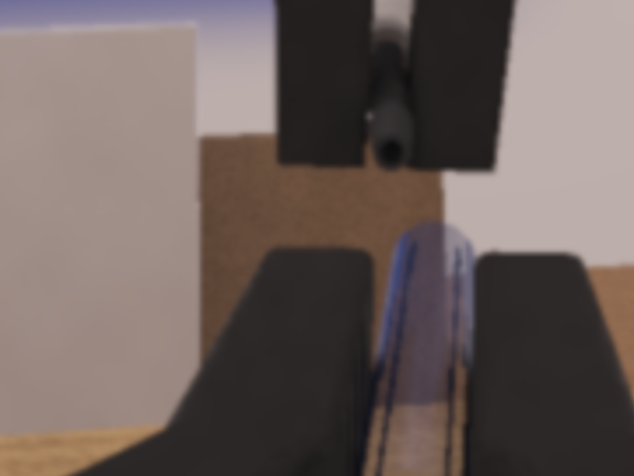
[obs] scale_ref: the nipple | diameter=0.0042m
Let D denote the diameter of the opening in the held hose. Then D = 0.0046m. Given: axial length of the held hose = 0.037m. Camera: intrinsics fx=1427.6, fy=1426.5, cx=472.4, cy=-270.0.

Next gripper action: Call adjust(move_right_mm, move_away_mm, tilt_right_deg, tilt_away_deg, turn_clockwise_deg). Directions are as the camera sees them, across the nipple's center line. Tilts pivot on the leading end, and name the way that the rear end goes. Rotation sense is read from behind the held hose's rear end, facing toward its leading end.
adjust(-2.7, -9.5, 5, 0, 0)
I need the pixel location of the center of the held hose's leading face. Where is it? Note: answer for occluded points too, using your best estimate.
(434,260)
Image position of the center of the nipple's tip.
(392,152)
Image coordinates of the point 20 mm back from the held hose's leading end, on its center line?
(422,379)
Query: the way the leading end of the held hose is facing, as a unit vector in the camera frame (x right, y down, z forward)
[0.02, -0.05, 1.00]
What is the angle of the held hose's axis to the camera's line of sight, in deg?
23.2
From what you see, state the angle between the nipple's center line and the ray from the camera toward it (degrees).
18.9
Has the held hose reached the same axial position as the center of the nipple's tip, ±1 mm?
Yes
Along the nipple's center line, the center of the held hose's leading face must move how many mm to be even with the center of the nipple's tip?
0.4 mm
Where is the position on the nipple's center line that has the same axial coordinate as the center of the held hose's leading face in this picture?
(392,154)
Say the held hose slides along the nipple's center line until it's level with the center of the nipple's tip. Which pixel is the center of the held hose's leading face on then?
(434,258)
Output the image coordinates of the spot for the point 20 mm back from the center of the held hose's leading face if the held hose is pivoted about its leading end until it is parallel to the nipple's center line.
(449,377)
